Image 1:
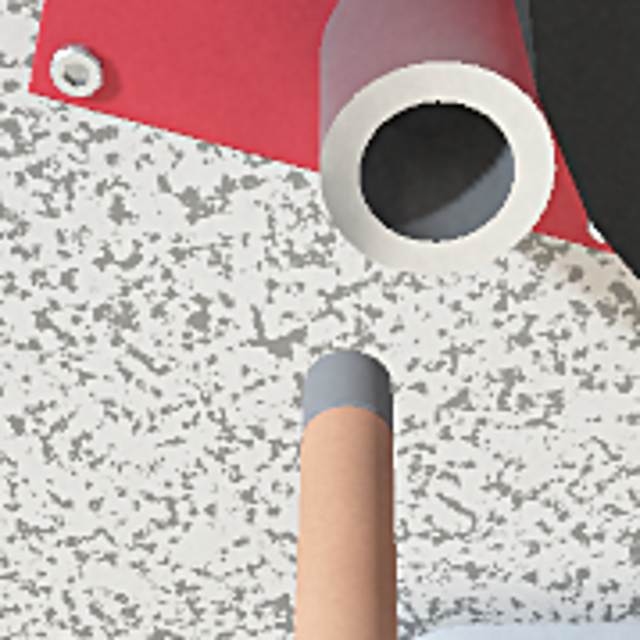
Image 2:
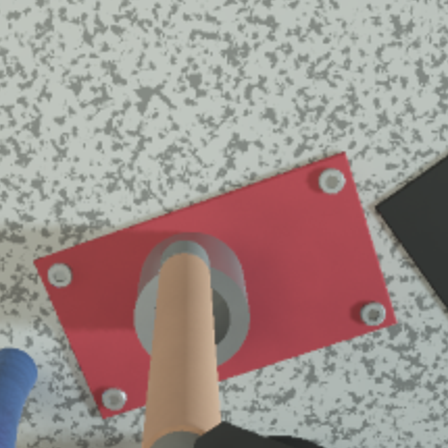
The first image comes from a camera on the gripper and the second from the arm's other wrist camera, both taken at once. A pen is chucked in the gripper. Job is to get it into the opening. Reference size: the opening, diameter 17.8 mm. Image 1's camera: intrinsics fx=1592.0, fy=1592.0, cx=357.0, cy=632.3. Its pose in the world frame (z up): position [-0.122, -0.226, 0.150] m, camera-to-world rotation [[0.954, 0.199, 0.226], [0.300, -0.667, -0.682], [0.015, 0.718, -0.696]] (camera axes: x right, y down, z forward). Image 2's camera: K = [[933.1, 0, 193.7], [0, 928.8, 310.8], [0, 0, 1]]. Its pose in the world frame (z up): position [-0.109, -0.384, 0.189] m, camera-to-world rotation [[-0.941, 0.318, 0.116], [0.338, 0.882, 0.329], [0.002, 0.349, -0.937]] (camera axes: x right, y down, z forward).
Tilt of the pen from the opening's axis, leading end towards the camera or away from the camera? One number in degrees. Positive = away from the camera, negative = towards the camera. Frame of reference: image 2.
1.2
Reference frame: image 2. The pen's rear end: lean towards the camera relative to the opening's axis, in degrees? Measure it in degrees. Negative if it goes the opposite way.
1.2
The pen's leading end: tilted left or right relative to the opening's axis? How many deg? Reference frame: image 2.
left, 0.2 degrees
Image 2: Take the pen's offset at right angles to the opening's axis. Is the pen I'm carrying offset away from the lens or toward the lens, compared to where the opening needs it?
It's offset toward the lens.
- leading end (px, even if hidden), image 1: [347, 380]
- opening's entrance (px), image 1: [437, 174]
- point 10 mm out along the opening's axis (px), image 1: [441, 221]
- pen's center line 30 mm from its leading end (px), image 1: [346, 565]
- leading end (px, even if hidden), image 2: [184, 262]
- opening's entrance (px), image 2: [191, 319]
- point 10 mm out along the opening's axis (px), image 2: [192, 335]
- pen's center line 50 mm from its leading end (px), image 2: [183, 351]
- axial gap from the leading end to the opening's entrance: 16.9 mm
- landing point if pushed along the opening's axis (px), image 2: [185, 239]
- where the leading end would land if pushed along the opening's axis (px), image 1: [346, 295]
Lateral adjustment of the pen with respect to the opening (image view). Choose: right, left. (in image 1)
Right
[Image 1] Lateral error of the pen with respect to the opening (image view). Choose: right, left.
Left
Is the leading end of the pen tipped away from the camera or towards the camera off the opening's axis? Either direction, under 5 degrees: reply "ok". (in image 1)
ok
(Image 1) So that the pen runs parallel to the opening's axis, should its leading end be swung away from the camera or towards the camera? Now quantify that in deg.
away, 0.8 degrees
